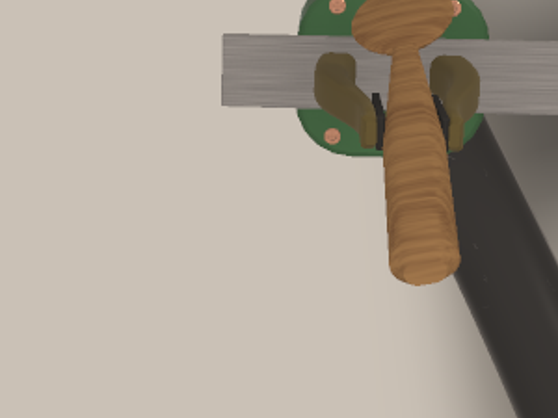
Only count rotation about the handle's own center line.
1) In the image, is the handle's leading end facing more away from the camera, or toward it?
toward
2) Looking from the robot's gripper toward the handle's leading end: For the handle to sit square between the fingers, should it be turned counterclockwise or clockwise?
counterclockwise
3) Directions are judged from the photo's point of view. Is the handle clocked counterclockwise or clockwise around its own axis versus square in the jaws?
counterclockwise
